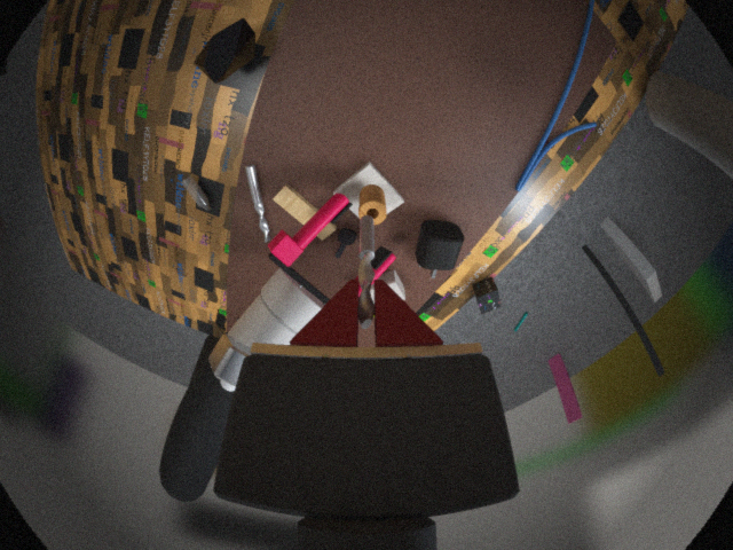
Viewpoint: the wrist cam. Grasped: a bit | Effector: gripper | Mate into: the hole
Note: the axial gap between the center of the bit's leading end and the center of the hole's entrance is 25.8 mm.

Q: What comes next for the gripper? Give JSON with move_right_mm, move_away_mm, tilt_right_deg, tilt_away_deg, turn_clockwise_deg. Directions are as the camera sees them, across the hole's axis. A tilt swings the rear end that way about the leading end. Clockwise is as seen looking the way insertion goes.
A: {"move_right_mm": 4.7, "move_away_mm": 9.6, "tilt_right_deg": 0, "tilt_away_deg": -3, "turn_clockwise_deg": 0}
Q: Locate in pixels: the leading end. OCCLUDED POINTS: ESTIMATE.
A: x=367, y=219
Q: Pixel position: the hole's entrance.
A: x=372, y=213
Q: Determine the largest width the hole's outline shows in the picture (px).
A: 13
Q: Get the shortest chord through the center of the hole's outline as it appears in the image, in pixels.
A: 11
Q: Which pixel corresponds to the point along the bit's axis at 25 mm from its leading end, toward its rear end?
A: x=366, y=239
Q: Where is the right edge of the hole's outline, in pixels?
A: x=378, y=213
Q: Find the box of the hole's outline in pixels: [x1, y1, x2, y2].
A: [366, 208, 378, 218]
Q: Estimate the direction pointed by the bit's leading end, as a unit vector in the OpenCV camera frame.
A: [0.00, -0.73, 0.69]
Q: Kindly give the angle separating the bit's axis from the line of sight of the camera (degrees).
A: 35
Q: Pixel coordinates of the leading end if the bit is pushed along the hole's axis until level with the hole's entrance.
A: x=367, y=204
